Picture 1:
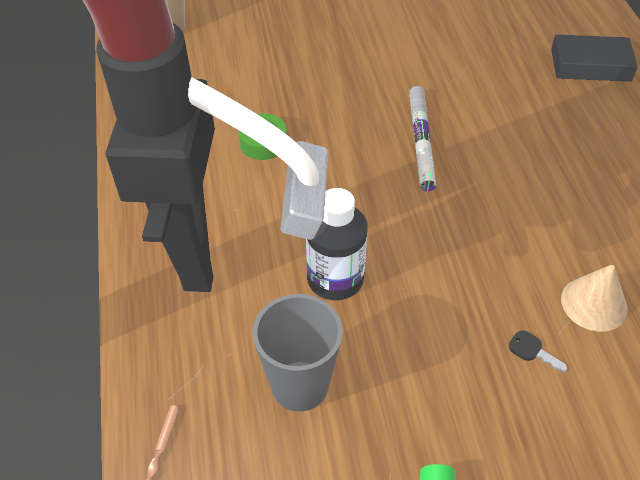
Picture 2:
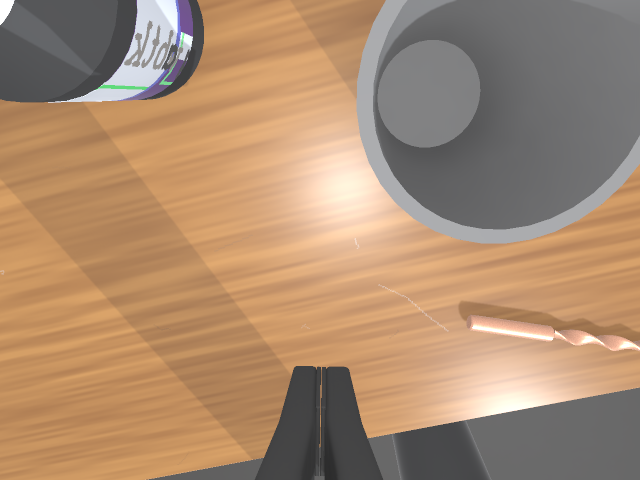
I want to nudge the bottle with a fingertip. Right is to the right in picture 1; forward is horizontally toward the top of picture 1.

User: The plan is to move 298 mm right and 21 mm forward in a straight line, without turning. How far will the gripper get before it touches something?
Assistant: All the way
